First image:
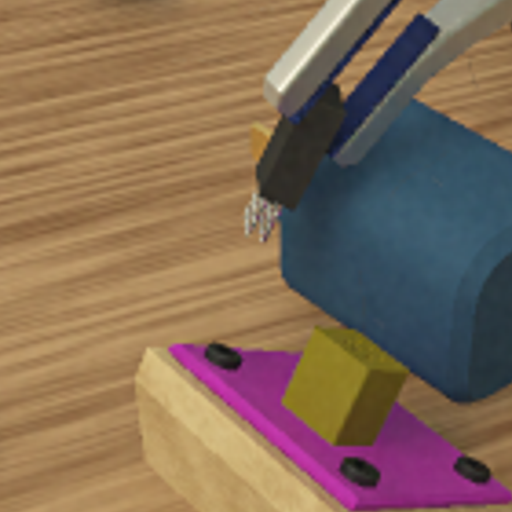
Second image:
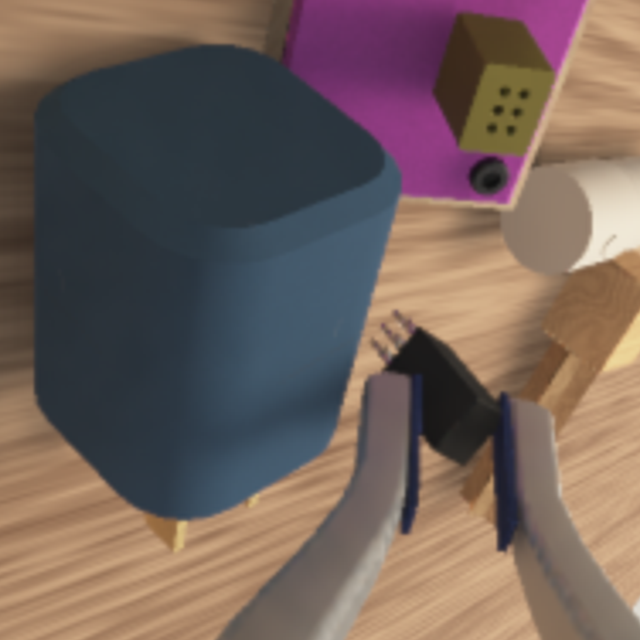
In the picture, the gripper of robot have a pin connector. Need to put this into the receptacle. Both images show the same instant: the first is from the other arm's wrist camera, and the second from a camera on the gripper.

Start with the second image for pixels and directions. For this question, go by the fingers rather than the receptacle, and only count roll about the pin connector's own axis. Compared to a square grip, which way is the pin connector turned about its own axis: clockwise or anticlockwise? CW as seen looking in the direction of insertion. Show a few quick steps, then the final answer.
Across its tip, its midline runs from (376, 346) to (402, 314)
Square in the fingers, that would run from (385, 348) to (394, 312)
So it's rolled about 29° clockwise
Final answer: clockwise
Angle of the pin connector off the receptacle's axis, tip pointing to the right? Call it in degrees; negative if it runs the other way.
-13
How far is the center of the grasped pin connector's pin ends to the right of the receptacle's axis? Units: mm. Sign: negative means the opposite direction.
-25.1
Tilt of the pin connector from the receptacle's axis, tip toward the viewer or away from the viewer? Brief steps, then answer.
If it were straight, the pin connector would be seen about 46° from end-on
It's seen about 40° from end-on
Its back end leans 46 - 40 = 6° toward the viewer, so its tip points away from the viewer
Final answer: away
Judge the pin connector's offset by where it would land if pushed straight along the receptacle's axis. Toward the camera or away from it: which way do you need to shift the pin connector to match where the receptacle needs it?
Toward
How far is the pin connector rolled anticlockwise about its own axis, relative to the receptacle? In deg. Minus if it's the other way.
-32
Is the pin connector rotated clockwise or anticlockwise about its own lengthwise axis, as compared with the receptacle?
clockwise
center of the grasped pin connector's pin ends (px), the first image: (253, 229)
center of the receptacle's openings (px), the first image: (362, 349)
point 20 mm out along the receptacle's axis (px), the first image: (424, 218)
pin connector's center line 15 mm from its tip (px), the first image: (295, 149)
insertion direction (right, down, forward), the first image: [-0.40, 0.82, 0.42]
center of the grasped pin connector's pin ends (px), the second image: (389, 330)
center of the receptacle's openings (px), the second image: (507, 111)
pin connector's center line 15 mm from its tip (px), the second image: (436, 389)
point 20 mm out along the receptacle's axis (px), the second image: (562, 212)
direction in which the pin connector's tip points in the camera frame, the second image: [-0.46, -0.54, 0.70]
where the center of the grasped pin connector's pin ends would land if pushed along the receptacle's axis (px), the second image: (385, 319)
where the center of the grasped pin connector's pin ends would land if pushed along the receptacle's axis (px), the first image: (248, 242)
